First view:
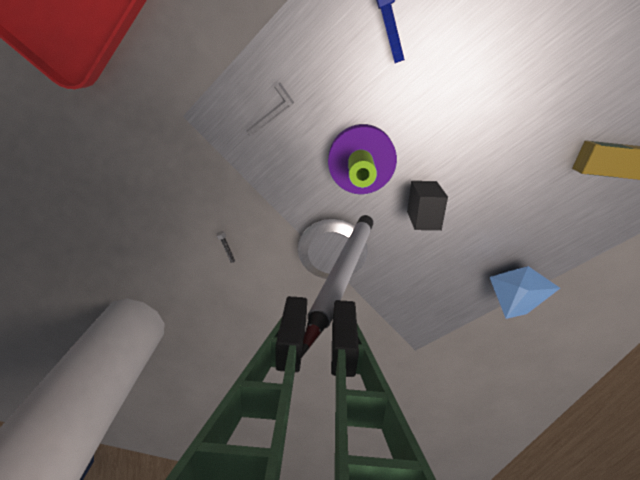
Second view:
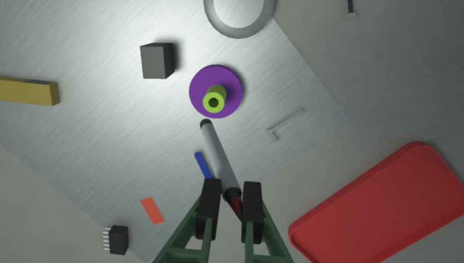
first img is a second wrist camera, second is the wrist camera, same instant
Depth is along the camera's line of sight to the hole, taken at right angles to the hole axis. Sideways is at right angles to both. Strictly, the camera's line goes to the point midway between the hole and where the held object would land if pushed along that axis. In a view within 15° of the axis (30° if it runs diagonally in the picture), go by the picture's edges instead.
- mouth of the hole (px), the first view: [362, 174]
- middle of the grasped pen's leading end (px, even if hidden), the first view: [366, 221]
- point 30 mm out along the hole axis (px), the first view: [365, 187]
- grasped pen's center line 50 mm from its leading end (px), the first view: [347, 260]
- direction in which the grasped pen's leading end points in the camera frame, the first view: [0.31, -0.45, 0.84]
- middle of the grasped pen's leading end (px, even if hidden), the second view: [205, 123]
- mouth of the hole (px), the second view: [213, 102]
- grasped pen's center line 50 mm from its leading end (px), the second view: [216, 151]
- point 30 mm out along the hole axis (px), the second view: [210, 111]
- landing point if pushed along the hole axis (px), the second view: [215, 97]
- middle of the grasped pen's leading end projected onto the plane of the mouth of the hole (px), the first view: [359, 180]
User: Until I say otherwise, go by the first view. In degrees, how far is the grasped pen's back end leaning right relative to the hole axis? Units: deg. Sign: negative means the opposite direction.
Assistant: -15
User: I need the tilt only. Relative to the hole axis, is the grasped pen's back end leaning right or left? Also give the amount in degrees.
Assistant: left, 15°
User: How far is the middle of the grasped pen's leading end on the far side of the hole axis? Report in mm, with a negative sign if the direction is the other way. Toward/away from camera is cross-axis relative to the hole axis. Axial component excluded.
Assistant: 5
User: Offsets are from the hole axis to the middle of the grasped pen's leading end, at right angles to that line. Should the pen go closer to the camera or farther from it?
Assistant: Closer
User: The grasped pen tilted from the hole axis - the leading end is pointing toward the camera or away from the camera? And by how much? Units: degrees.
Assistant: away, 4°
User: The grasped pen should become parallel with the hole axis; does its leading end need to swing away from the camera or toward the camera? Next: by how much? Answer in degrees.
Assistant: toward, 4°
